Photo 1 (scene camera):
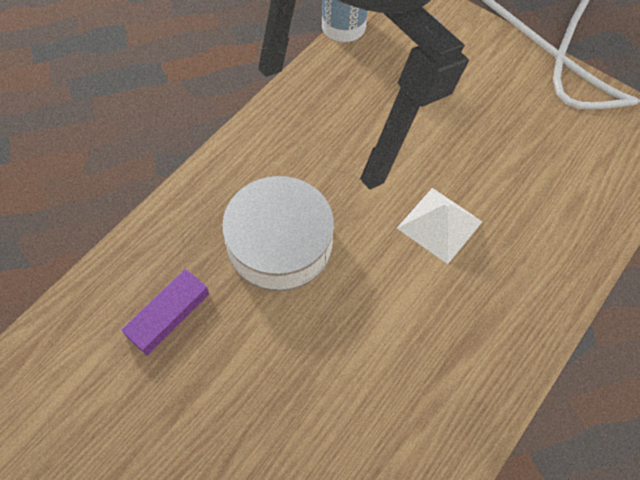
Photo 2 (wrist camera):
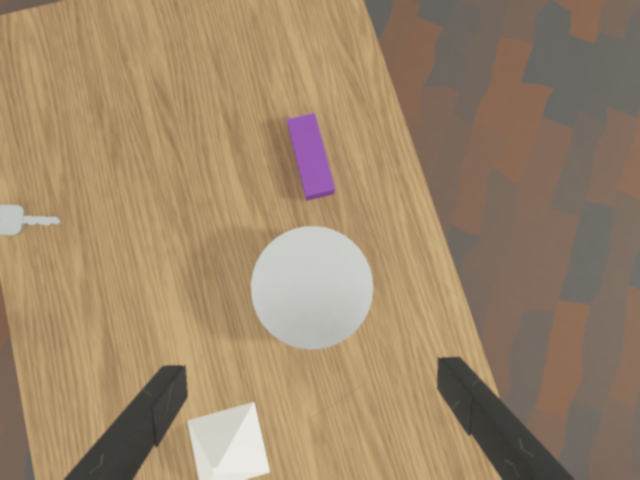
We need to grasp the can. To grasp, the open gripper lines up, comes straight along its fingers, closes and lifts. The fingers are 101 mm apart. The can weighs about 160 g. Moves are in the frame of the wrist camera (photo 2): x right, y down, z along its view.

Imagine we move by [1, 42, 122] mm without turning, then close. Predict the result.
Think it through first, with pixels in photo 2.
Open fingertips: [251, 370] and [384, 366]
Their height above the table: 5 mm
Way in: clear.
Between the pads: nothing. They close 13 mm to the side of it.
Answer: The fingers miss it, and close on air.

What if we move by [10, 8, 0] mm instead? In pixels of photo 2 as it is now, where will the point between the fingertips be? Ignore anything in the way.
[338, 396]

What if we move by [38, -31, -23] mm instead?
[424, 312]

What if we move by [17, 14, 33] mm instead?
[348, 377]
